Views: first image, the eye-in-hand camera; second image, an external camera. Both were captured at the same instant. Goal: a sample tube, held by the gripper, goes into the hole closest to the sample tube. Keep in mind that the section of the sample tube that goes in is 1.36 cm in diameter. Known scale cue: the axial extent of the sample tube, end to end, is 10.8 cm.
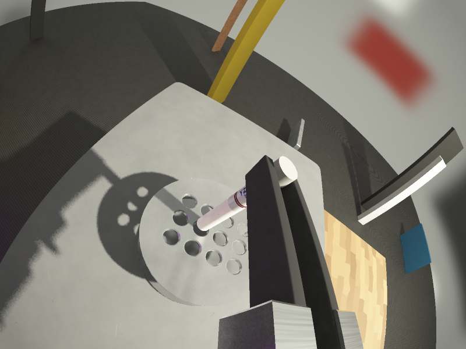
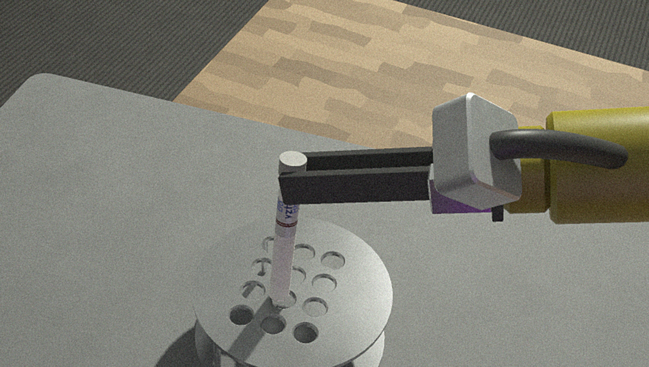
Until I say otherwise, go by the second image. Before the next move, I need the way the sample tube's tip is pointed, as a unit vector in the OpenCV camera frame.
[-0.11, 0.82, 0.56]
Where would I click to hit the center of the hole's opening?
(283, 298)
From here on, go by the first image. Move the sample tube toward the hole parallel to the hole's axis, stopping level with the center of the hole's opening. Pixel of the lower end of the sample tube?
(201, 225)
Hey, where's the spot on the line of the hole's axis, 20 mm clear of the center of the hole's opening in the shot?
(207, 220)
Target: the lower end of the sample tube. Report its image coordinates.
(202, 224)
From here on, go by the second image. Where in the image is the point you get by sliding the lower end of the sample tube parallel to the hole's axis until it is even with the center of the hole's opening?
(278, 297)
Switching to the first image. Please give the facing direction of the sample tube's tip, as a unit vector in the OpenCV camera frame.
[-0.58, 0.48, 0.66]
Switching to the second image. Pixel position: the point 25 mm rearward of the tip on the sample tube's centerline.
(281, 266)
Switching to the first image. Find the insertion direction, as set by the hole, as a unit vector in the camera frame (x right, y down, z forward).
[-0.44, 0.57, 0.69]
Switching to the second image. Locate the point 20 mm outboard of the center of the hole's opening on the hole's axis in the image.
(284, 279)
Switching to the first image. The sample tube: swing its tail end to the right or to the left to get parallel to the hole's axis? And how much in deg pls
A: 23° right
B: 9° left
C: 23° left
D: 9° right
B
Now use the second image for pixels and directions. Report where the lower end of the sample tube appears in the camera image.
(278, 295)
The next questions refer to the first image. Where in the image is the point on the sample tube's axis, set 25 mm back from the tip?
(215, 216)
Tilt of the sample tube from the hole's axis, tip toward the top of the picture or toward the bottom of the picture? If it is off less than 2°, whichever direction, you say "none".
Up
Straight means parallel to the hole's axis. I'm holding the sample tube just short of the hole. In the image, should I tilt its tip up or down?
Down
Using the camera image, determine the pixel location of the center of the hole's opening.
(200, 228)
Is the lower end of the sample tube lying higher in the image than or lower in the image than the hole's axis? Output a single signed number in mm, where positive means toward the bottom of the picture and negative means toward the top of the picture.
-3.3
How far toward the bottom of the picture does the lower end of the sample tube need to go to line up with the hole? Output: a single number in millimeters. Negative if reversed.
3.3
